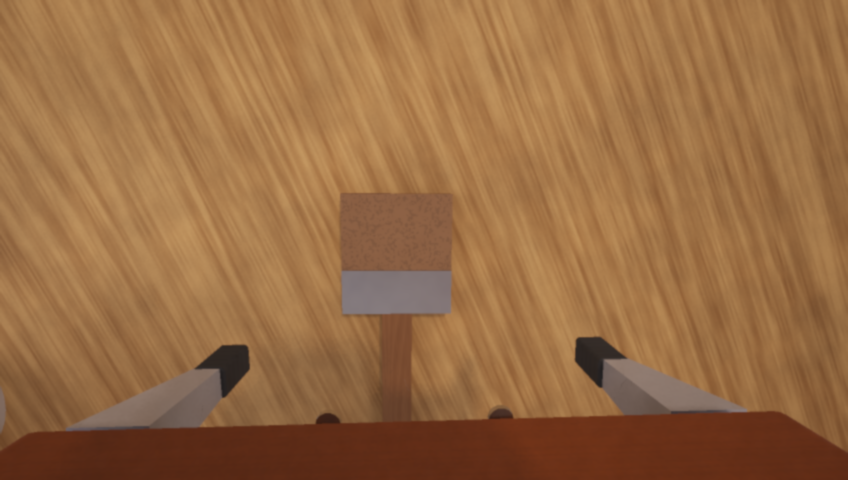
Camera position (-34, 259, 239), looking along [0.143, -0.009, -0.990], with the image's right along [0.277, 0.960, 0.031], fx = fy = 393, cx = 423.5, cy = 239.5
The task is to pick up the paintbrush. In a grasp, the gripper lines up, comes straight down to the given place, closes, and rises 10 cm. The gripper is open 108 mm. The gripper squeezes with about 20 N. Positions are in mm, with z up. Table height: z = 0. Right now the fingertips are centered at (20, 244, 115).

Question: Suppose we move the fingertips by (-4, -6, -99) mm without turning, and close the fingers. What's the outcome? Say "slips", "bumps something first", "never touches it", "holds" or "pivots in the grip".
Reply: never touches it
